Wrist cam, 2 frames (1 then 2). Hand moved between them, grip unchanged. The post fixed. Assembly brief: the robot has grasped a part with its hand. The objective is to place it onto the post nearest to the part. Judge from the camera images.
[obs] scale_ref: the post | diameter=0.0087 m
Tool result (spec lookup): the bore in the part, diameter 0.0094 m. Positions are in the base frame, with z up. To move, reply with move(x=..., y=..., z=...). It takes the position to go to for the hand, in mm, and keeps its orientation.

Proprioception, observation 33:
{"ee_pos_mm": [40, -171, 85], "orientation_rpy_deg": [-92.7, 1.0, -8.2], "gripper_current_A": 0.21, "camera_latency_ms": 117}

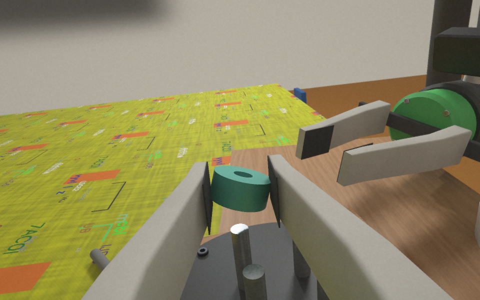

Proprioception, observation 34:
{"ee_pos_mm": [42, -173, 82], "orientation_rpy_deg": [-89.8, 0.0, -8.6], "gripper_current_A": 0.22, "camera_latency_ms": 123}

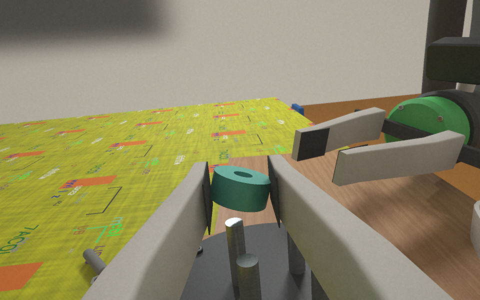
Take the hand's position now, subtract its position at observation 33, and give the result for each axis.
[2, -2, -3]
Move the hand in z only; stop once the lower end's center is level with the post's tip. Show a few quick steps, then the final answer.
Now at [42, -173, 82]
Move by [0, 0, -10]
x: 42 + 0 = 42
y: -173 + 0 = -173
z: 82 - 10 = 72
Final answer: move(x=42, y=-173, z=72)
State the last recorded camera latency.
123 ms
